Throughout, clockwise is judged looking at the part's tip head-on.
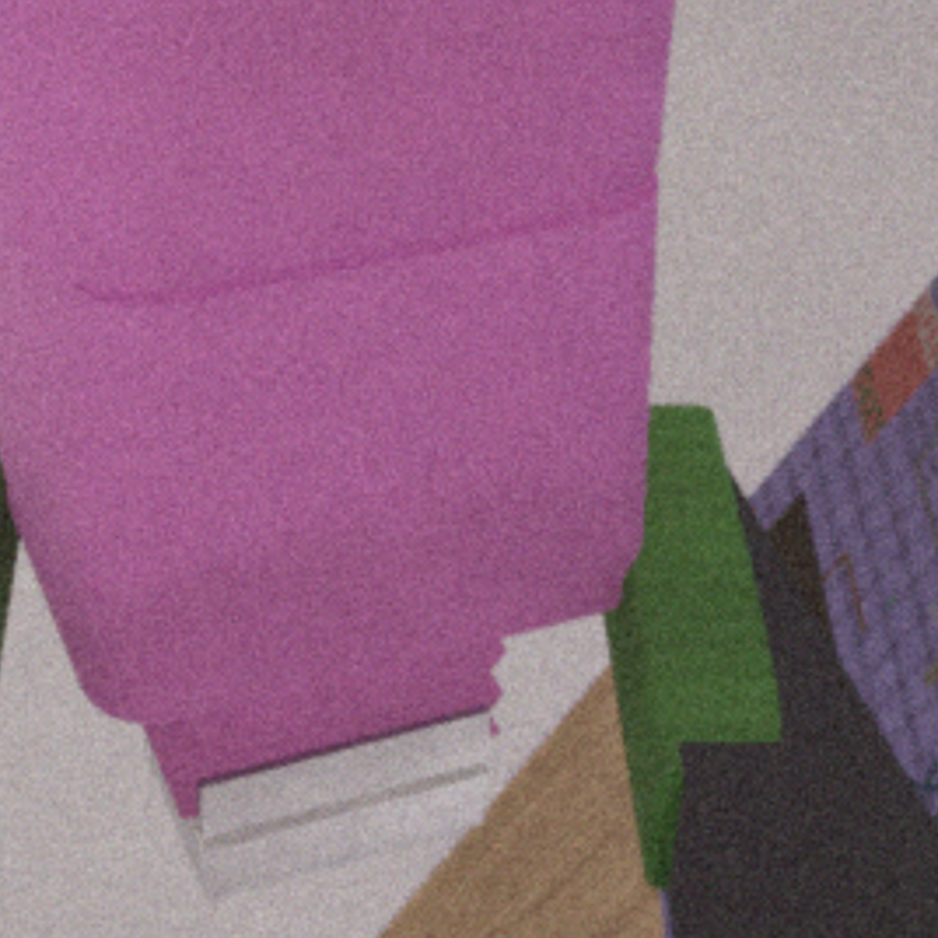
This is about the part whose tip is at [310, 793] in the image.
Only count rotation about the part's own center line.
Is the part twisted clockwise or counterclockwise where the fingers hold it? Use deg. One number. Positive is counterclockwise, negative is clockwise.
-20
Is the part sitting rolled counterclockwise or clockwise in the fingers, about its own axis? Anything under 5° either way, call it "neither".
clockwise
